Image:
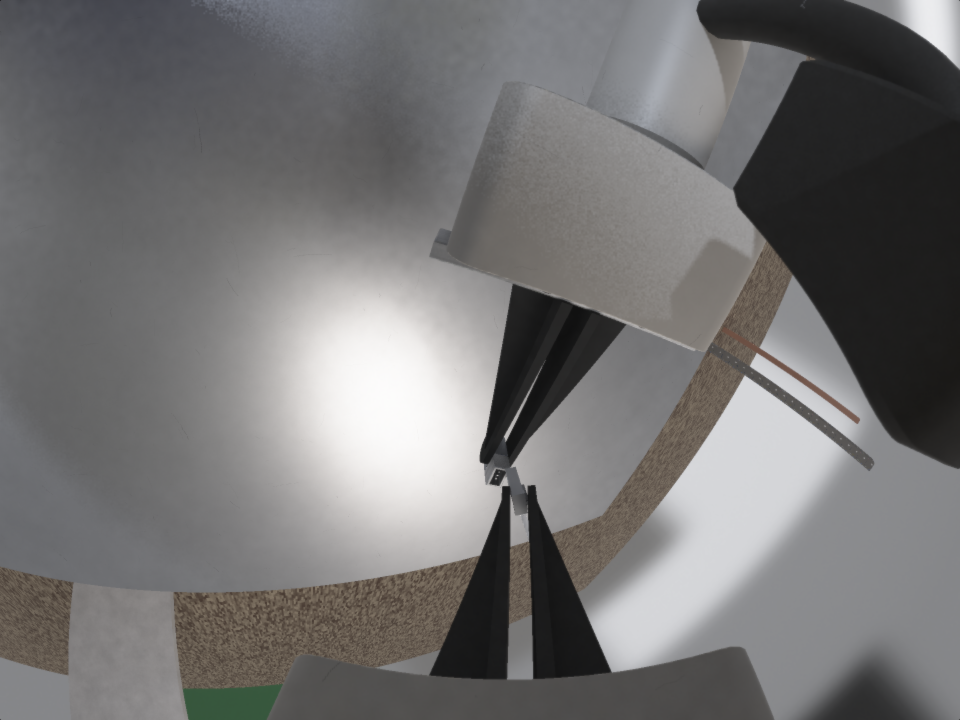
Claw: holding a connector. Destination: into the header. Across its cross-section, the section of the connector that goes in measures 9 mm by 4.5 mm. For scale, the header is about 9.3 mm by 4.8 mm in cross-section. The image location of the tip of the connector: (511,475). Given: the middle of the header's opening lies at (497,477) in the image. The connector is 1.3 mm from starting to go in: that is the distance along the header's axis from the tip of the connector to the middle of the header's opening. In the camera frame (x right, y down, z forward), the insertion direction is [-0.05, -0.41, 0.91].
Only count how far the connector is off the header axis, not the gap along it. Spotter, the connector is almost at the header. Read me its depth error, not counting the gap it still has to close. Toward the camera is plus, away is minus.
+1 mm

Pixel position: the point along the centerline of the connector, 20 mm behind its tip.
(519,504)

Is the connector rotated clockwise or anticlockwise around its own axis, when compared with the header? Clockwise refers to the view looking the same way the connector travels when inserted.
anticlockwise

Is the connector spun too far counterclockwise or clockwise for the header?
Counterclockwise

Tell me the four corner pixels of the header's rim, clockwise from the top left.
(496,468), (506,471), (499,486), (489,484)

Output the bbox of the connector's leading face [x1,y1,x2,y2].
[505, 466, 518, 484]

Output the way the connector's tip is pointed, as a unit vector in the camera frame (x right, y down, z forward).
[-0.09, -0.29, 0.95]

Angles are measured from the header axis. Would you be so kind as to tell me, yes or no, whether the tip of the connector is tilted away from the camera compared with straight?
Yes

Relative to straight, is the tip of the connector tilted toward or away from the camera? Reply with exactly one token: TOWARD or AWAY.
AWAY
